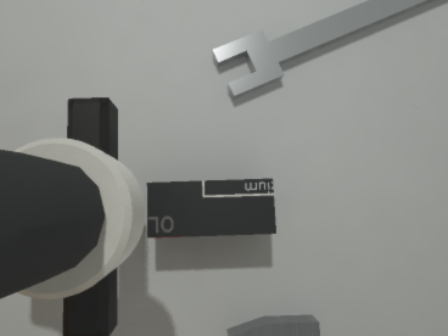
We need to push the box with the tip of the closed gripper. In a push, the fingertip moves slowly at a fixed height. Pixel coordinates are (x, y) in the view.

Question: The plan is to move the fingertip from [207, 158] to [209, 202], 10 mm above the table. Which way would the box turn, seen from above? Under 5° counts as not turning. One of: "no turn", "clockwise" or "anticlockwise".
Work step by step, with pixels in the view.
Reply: In the view, it goes mostly down.
The center of mass is at [209, 207].
The push's line passes through the center of mass.
Pushing down, through the center of mass, slides it with almost no turn.
Answer: no turn
